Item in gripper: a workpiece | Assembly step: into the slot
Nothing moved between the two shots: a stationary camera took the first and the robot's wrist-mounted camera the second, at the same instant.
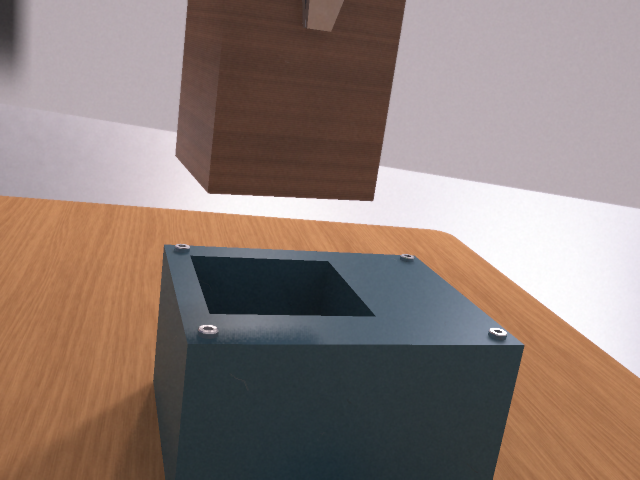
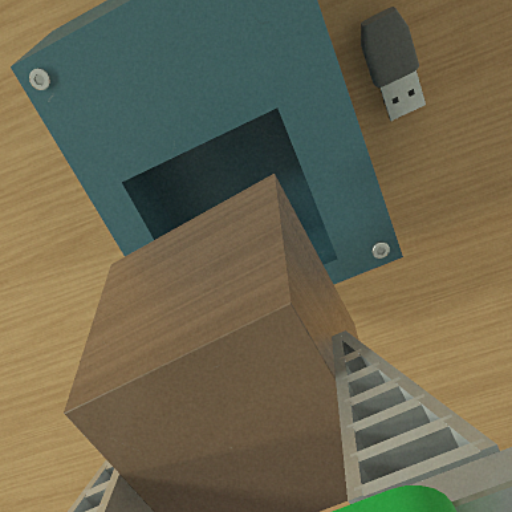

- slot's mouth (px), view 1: [276, 284]
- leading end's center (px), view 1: [268, 177]
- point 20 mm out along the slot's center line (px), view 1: [284, 221]
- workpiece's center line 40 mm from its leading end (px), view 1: [285, 36]
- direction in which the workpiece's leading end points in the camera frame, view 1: [-0.13, 0.95, 0.27]
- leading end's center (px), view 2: [236, 294]
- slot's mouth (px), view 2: [233, 222]
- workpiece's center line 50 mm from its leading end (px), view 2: [236, 414]
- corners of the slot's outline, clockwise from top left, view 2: [121, 182], [277, 107], [337, 259], [197, 316]
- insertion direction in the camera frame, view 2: [0.00, -0.62, 0.79]
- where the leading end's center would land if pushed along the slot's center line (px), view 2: [236, 242]
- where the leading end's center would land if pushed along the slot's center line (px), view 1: [256, 281]
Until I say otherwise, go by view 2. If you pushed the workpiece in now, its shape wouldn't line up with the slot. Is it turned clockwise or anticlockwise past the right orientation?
It's turned anticlockwise past it.
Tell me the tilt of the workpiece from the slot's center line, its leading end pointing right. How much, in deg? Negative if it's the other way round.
0
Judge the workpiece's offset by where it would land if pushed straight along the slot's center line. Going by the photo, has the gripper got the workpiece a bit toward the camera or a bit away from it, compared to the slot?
A bit away from the camera, 6.3 mm.
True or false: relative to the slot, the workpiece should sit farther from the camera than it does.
False
